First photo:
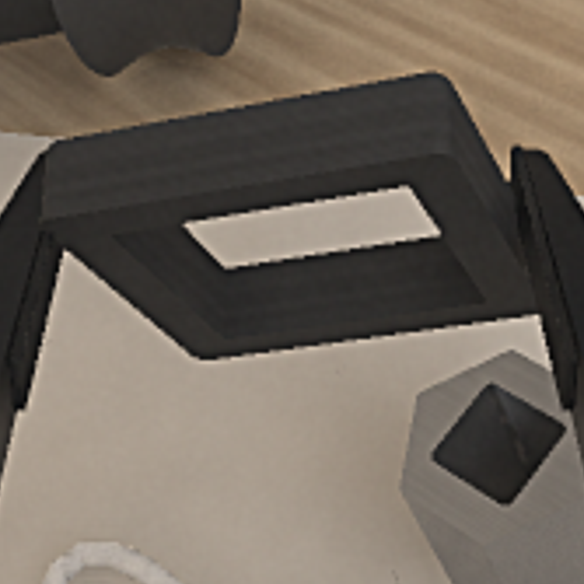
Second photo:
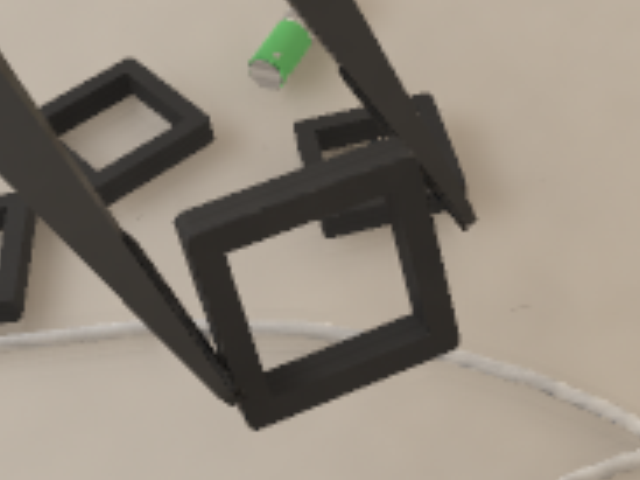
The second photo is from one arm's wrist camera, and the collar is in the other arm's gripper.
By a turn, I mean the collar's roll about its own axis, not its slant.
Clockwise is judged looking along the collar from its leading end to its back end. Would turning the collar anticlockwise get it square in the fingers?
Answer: yes
